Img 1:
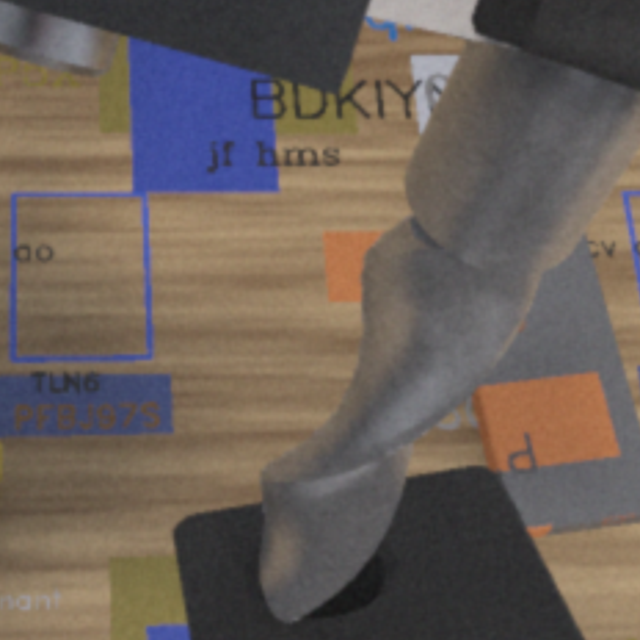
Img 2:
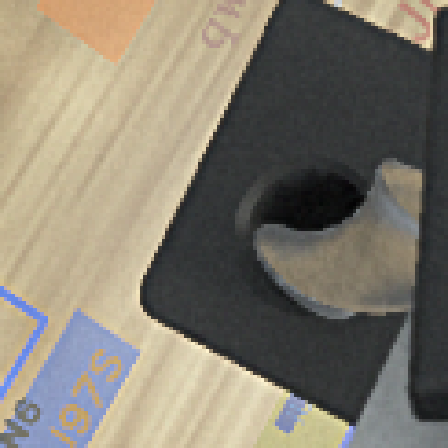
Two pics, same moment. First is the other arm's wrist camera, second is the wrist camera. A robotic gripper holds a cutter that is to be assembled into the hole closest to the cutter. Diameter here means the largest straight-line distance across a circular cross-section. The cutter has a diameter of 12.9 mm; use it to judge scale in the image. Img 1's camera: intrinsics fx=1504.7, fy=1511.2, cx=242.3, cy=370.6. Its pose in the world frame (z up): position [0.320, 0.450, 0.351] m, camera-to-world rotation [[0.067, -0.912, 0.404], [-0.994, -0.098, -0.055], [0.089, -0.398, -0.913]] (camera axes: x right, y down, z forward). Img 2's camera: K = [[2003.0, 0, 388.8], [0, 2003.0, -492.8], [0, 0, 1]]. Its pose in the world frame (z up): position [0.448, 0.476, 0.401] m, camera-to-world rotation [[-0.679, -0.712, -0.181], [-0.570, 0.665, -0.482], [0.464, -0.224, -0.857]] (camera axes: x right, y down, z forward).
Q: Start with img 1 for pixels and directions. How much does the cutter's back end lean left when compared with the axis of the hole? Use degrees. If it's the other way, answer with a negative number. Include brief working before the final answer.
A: Leading end at [288, 562]
50 mm back along its center line: [465, 249]
If it were straight, that would be at [229, 78]
The difference has a component of 203.5 px right
At about 12.96 px/mm, that's 203.5 / 12.96 = 15.7 mm
Its back end leans asin(15.7 / 50) = 18° that way, so its leading end points left
So: -18

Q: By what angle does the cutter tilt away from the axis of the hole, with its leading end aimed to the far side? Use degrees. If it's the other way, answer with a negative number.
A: 26

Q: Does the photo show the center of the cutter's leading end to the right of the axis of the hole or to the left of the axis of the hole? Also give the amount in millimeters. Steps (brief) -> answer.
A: Leading end at [288, 562], hole at [320, 568]
Gap along the axis ≈ 2.9 mm
Pushed straight in, it lands at [290, 586]
Its miss has a component of 31.0 px left
Scale that way ≈ 9.95 px/mm
Offset = 31.0 / 9.95 = 3.1 mm
So: 3.1 mm left

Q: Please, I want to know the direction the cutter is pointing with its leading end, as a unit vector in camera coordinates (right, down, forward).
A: [-0.23, 0.55, 0.80]

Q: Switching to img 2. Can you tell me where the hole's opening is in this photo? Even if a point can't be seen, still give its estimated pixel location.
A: [308, 234]

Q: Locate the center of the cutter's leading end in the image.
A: [305, 271]

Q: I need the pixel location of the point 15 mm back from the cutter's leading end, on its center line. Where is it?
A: [362, 249]

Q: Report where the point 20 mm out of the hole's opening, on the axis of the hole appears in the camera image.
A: [268, 209]

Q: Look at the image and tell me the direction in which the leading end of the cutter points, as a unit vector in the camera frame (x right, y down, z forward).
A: [-0.39, 0.45, 0.80]

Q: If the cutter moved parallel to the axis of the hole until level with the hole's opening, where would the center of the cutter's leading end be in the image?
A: [310, 274]

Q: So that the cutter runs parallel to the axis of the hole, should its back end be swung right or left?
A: Left

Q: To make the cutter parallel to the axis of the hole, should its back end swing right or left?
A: Left
